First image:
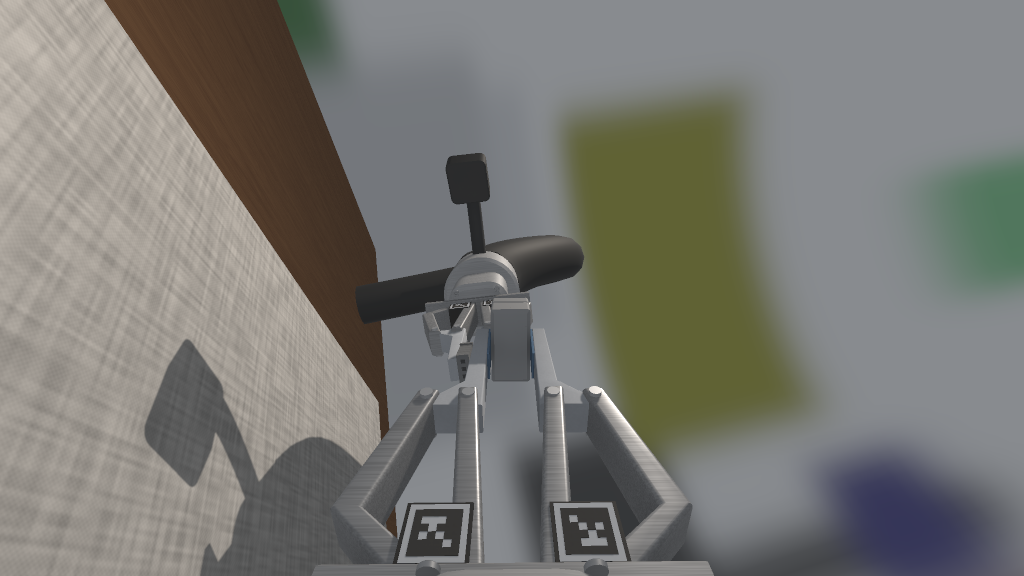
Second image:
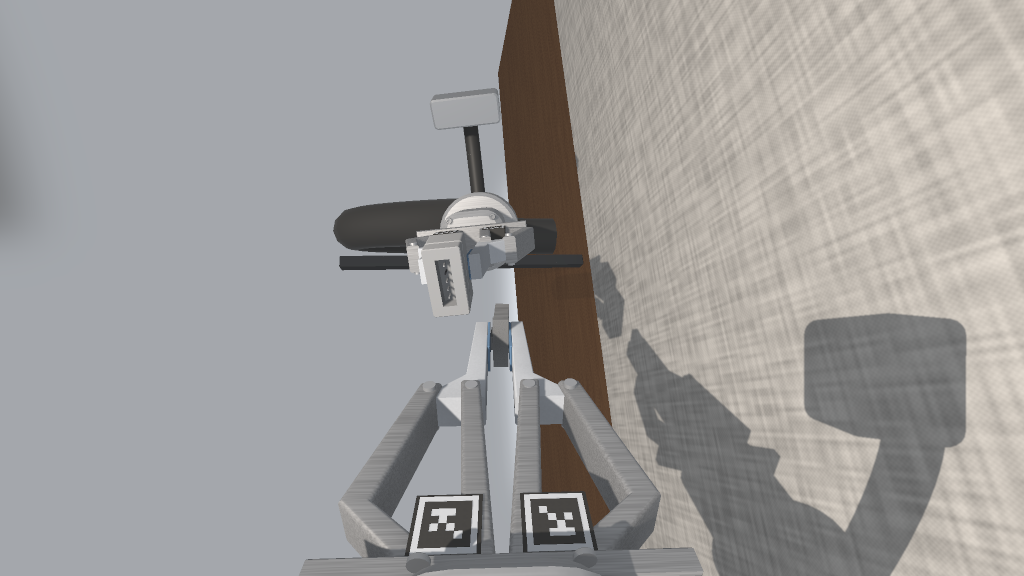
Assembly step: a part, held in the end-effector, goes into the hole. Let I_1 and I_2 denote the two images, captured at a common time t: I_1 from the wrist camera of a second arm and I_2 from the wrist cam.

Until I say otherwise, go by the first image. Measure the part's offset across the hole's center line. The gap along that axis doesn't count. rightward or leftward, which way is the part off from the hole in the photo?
leftward
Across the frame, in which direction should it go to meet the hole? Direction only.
right
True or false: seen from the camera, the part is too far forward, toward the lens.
False
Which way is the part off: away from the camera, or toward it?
away
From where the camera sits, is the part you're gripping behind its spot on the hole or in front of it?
Behind
